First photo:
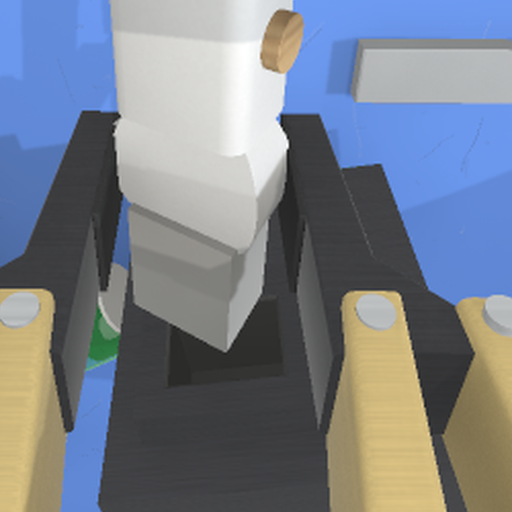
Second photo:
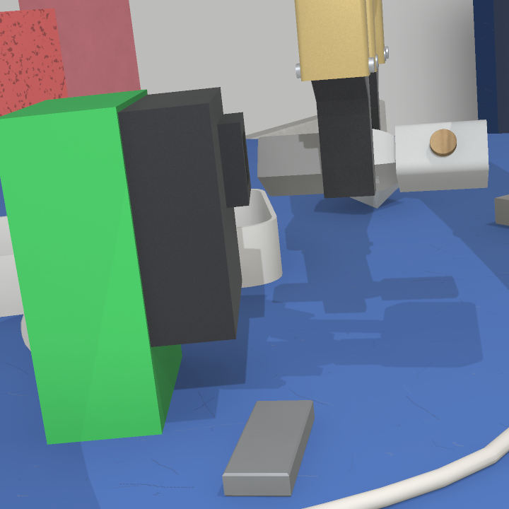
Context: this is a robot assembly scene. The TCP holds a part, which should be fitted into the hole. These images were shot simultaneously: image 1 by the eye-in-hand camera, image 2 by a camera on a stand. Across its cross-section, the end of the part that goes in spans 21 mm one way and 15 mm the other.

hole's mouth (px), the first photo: (223, 338)
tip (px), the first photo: (198, 300)
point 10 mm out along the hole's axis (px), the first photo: (215, 307)
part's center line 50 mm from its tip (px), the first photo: (201, 95)
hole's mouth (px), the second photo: (245, 156)
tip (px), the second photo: (263, 167)
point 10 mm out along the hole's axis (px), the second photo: (274, 154)
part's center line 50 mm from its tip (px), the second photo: (404, 159)
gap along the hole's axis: 0.57 cm
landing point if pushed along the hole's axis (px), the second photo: (247, 169)
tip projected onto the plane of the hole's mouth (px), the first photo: (203, 318)
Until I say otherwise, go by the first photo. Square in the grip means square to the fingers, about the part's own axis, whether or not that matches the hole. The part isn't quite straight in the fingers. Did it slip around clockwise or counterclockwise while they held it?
It slipped around clockwise, 30 degrees.
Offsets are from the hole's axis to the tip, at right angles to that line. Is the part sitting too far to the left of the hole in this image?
Yes
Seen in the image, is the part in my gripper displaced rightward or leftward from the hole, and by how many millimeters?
Leftward, 2.9 mm
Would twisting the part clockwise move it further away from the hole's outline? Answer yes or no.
Yes
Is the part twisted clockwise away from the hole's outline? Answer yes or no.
Yes
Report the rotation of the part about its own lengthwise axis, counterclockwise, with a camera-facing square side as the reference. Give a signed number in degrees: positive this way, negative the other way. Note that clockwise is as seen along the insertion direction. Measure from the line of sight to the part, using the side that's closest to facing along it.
-30
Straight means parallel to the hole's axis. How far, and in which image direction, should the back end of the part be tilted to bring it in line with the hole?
11° to the left
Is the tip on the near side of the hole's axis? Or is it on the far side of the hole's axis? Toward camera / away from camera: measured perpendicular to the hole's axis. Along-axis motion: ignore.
far side
